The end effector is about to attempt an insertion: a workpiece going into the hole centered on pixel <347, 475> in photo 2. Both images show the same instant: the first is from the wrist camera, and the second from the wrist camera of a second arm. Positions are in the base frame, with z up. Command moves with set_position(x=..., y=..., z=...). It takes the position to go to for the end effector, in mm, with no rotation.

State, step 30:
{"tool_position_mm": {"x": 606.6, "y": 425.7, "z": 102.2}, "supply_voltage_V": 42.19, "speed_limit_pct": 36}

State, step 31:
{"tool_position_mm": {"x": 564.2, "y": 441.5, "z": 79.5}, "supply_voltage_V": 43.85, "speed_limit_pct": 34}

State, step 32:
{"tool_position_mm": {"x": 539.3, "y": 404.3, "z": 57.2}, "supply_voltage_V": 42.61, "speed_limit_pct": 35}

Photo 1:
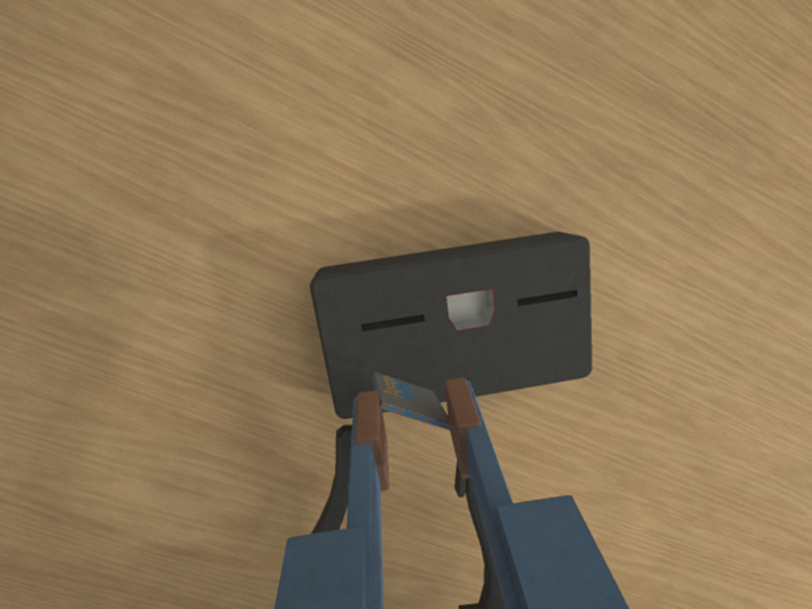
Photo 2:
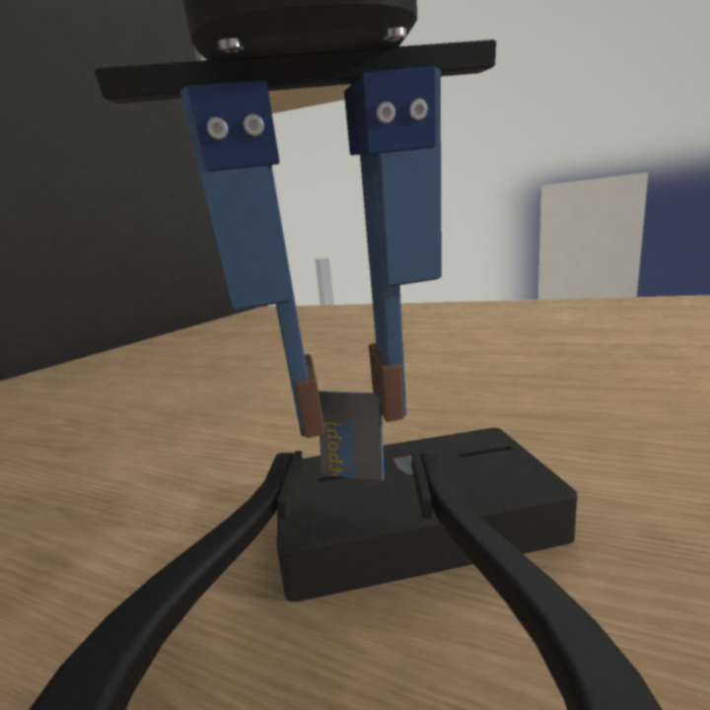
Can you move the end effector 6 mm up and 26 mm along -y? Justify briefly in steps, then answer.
Now at {"x": 539.3, "y": 404.3, "z": 57.2}
Move by {"x": 0.0, "y": -26.0, "z": 6.0}
x: 539.3 + 0.0 = 539.3
y: 404.3 - 26.0 = 378.3
z: 57.2 + 6.0 = 63.2
Final answer: set_position(x=539.3, y=378.3, z=63.2)
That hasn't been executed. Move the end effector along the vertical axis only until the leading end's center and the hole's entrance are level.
set_position(x=539.3, y=404.3, z=45.6)
